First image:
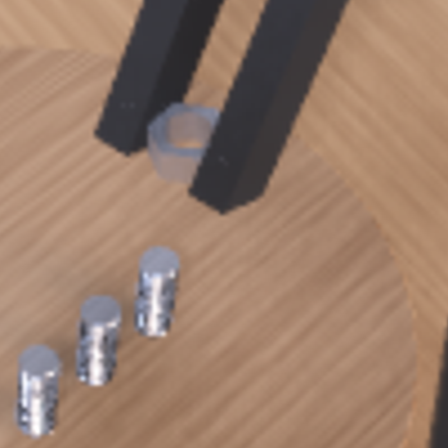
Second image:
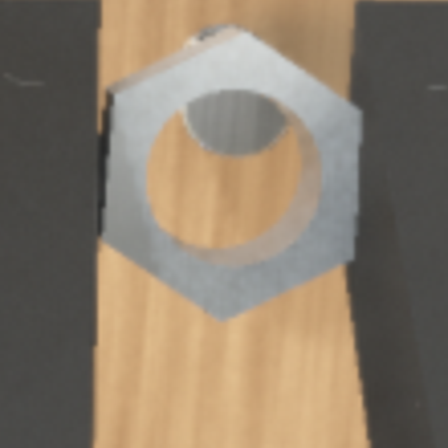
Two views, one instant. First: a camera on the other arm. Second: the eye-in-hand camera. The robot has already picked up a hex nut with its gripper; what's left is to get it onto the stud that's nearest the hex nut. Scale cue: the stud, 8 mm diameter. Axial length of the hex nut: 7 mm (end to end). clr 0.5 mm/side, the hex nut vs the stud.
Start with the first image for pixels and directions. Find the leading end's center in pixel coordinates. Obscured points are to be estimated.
(188, 158)
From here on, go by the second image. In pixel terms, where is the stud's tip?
(238, 102)
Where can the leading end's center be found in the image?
(217, 164)
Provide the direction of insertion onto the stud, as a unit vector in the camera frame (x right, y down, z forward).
[0.02, -0.10, 0.99]
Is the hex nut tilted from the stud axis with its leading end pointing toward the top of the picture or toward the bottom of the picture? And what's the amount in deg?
1.9° down
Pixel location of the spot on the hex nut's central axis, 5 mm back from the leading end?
(229, 174)
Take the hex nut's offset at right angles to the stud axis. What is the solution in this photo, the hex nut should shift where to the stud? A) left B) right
B
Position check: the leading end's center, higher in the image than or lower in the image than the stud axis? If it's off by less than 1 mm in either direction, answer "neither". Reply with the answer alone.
neither
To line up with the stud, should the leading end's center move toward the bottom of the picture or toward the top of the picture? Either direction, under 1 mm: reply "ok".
ok
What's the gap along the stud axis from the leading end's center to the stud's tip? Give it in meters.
0.0306 m
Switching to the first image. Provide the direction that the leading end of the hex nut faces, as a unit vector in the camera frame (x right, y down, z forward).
[0.07, 0.60, 0.80]
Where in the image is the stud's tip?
(160, 261)
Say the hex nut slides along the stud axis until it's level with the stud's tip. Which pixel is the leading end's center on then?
(172, 267)
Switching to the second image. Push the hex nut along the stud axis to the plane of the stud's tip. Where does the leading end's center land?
(197, 105)
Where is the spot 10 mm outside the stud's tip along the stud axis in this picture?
(246, 118)
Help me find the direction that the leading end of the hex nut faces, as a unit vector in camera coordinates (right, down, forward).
[-0.06, -0.07, 1.00]
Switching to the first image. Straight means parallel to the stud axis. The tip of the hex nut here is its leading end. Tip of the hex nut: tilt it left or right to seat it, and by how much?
Left by 4.9°
